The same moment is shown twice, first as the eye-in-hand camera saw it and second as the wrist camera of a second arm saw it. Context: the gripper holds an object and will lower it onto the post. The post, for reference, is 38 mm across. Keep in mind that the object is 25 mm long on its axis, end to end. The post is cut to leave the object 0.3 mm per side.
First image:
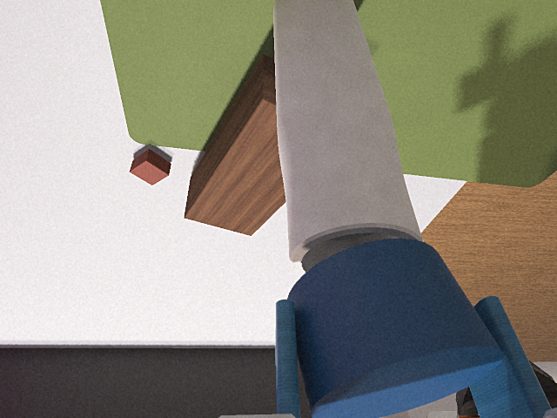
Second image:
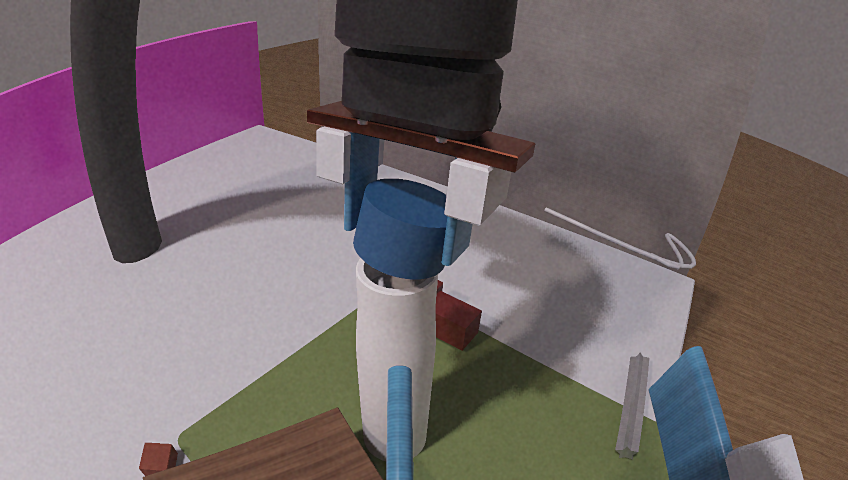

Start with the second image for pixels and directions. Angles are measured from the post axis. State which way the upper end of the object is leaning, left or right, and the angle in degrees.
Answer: Right, 13 degrees
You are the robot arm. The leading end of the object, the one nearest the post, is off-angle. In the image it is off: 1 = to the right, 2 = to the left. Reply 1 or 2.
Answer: 2
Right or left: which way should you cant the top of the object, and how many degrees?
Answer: Left, 13 degrees
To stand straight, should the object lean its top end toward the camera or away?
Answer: toward
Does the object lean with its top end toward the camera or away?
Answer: away
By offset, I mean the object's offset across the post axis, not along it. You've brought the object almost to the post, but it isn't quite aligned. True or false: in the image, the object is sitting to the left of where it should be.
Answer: False
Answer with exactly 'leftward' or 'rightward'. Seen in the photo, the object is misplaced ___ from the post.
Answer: rightward
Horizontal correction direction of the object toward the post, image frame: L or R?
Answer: L
